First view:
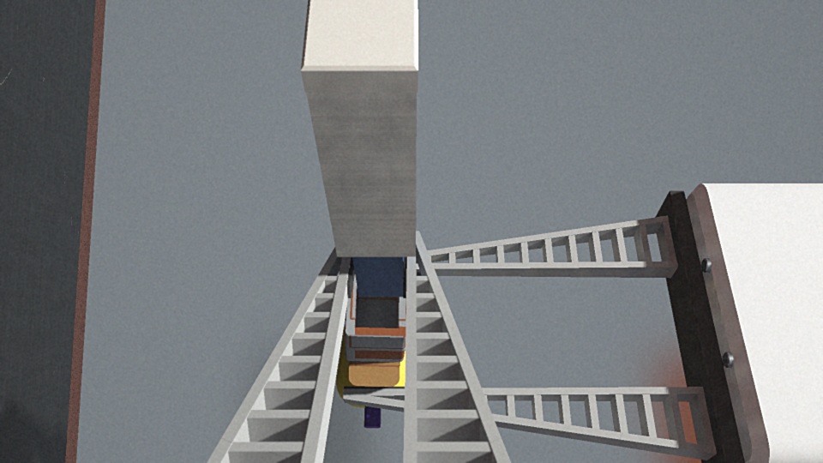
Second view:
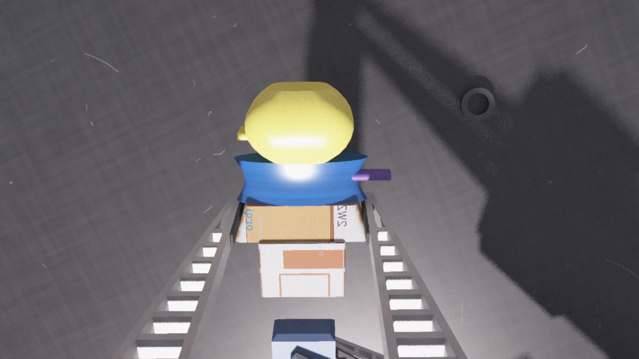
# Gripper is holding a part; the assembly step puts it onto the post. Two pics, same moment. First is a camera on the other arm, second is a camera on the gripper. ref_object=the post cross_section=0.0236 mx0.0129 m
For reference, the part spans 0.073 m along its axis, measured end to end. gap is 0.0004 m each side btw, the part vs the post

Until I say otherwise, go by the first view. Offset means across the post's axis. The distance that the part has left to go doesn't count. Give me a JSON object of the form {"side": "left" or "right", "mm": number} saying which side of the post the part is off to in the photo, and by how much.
{"side": "left", "mm": 2}
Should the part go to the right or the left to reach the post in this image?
The right
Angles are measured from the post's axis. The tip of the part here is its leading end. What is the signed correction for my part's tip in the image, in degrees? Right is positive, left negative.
-4°
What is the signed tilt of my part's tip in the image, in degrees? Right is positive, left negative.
4°
